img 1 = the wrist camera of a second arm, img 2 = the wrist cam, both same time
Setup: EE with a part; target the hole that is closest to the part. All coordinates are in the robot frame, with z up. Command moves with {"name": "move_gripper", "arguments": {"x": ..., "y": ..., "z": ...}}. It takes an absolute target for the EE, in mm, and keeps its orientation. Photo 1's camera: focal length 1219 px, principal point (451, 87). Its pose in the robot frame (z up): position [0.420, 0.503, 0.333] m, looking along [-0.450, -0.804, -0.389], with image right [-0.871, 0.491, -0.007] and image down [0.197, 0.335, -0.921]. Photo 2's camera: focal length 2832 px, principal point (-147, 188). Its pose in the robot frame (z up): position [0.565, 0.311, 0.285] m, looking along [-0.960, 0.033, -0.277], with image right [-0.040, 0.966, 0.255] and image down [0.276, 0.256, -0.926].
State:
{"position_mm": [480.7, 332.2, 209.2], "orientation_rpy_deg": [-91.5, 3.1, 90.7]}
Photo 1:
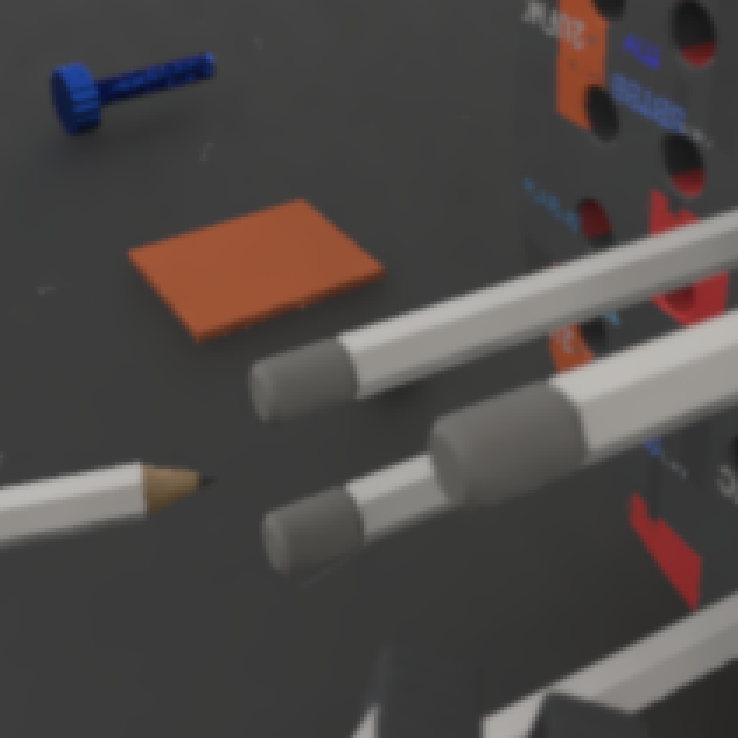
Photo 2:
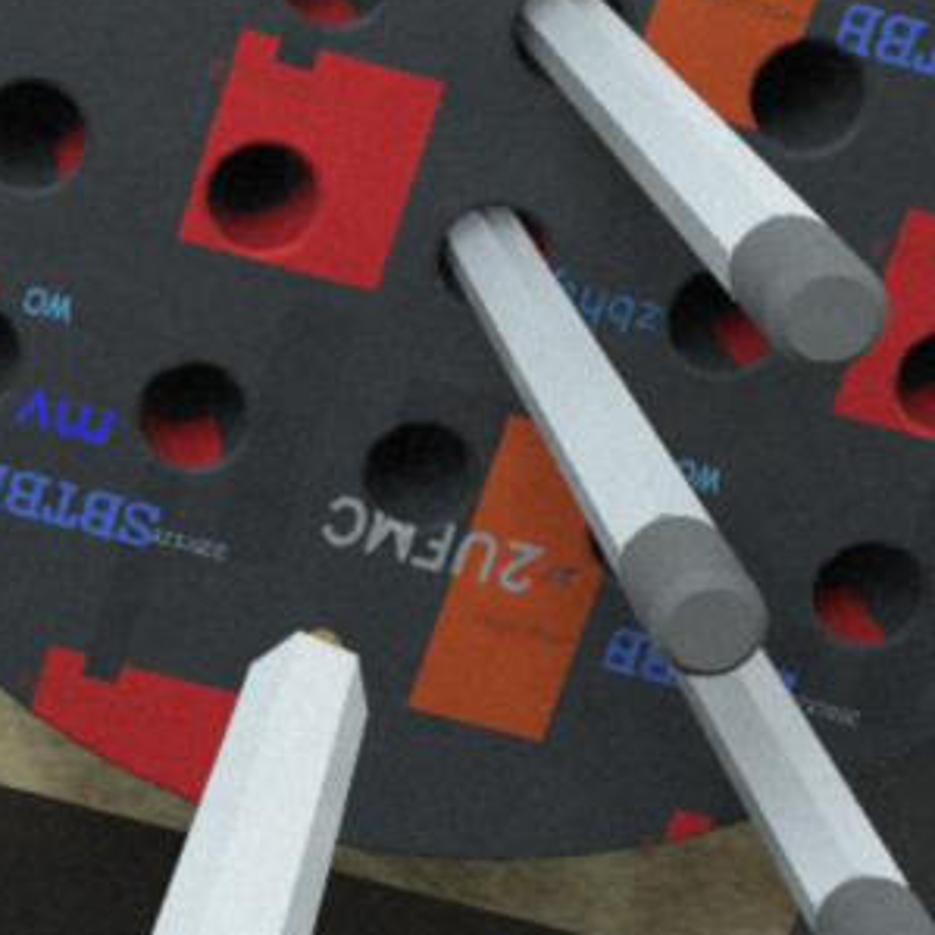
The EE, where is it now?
[480.7, 332.2, 209.2]
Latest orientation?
[-91.5, 3.1, 90.7]
